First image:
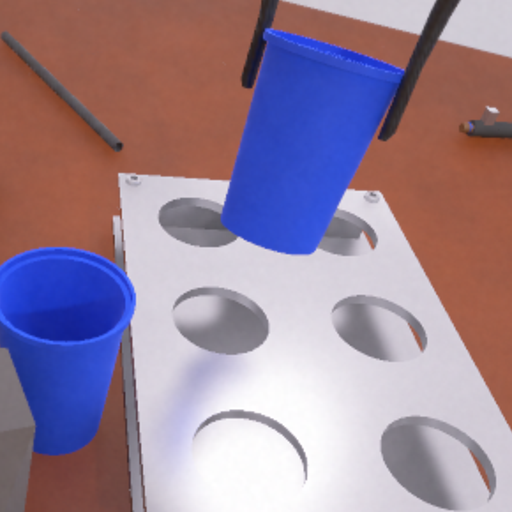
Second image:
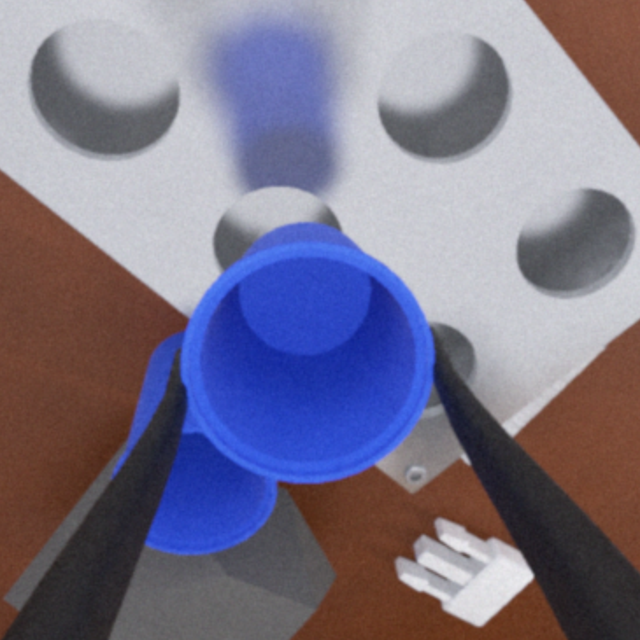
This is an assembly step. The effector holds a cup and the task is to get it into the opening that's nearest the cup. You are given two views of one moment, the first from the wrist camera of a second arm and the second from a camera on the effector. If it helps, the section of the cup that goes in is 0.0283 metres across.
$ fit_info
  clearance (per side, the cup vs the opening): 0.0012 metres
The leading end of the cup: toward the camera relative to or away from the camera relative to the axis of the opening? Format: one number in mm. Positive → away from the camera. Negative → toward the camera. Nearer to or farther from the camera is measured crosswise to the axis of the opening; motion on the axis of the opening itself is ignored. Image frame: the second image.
-6

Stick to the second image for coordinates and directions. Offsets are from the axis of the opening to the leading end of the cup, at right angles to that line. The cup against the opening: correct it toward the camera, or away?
away

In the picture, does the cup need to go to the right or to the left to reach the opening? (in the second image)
It needs to go to the left.

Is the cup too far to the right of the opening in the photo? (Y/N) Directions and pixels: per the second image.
Y

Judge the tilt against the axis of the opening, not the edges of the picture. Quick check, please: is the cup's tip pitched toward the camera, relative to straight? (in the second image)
No

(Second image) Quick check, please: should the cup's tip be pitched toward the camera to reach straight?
Yes

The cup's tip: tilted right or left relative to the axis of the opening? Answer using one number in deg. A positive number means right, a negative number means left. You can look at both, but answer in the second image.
+1
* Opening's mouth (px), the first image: [220, 319]
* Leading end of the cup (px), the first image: [268, 232]
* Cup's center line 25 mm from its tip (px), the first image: [300, 147]
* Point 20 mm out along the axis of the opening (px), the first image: [234, 269]
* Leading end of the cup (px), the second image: [305, 291]
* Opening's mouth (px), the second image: [279, 247]
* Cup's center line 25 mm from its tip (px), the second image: [307, 322]
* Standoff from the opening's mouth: 33 mm
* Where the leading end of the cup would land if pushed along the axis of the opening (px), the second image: [296, 222]
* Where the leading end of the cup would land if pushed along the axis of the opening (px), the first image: [242, 316]

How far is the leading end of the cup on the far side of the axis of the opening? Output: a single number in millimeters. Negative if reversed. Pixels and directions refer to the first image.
+4
